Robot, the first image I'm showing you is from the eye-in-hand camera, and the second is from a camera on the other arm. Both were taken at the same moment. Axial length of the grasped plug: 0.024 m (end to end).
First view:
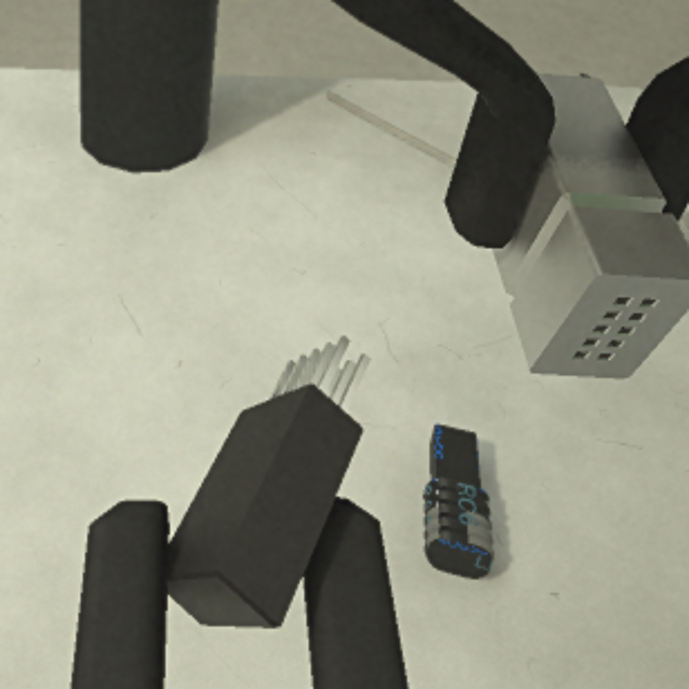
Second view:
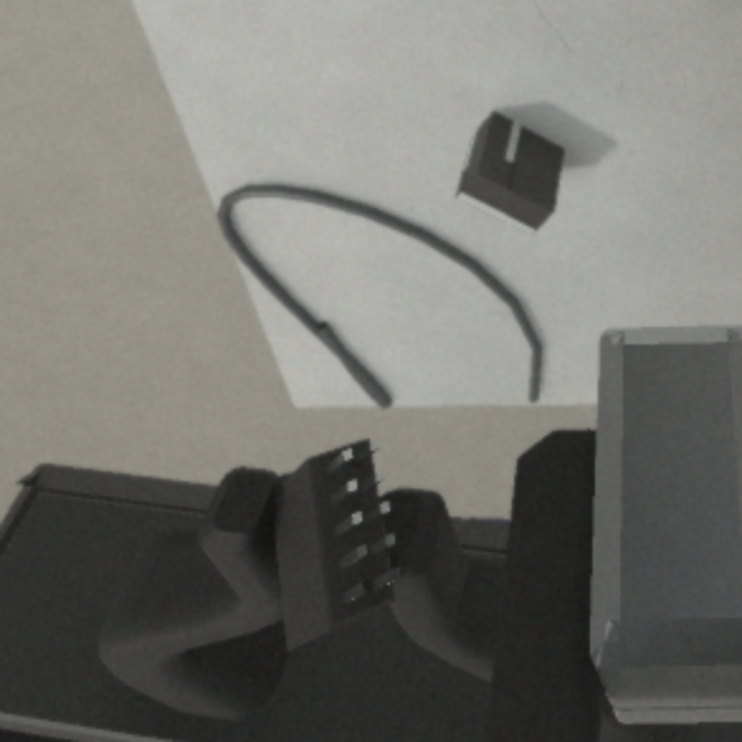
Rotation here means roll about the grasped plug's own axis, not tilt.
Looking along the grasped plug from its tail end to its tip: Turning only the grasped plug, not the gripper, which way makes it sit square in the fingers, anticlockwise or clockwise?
Anticlockwise

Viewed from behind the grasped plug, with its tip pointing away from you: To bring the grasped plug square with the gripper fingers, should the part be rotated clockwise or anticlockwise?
Anticlockwise
